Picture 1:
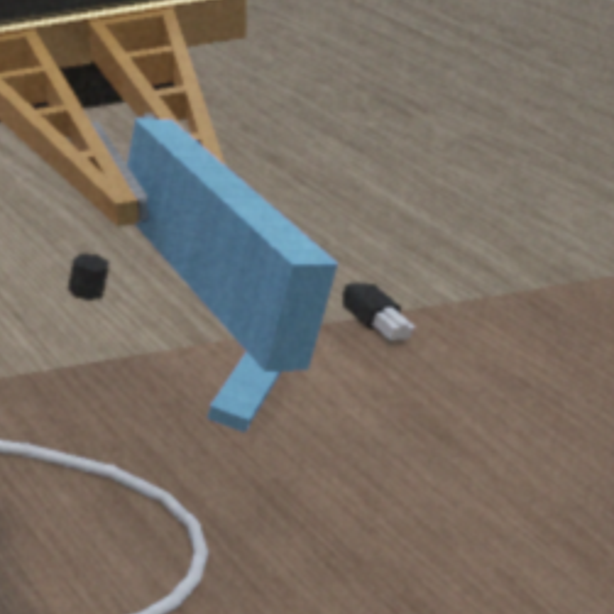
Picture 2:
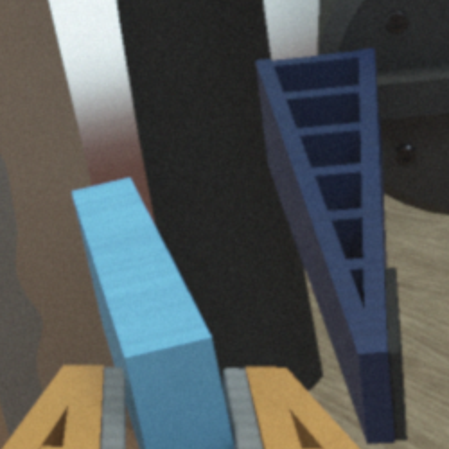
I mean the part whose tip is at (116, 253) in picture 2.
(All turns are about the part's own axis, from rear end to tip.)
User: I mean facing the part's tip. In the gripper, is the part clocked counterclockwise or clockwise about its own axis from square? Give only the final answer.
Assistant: Clockwise

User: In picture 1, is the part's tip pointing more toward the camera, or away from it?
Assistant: Toward

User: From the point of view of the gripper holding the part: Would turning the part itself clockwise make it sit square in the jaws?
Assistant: Yes

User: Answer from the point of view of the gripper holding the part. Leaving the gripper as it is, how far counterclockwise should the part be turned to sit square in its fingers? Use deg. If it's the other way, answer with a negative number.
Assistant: -13

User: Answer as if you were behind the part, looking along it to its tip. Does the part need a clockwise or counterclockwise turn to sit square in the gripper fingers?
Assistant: Clockwise
